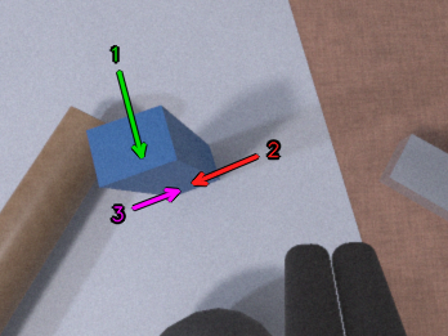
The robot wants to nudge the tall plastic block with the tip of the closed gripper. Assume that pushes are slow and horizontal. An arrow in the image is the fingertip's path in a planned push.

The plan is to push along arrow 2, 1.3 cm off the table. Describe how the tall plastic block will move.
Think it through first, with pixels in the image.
The push goes from (256, 156) to (194, 182).
In the image, it goes mostly left.
The center of mass is at (168, 160). Projected to the push's height, it's at (186, 168).
The push's line passes below the center of mass.
Pushing left, below the center of mass, turns it clockwise.
Answer: It slides, and turns clockwise by about 60° (seen from above).
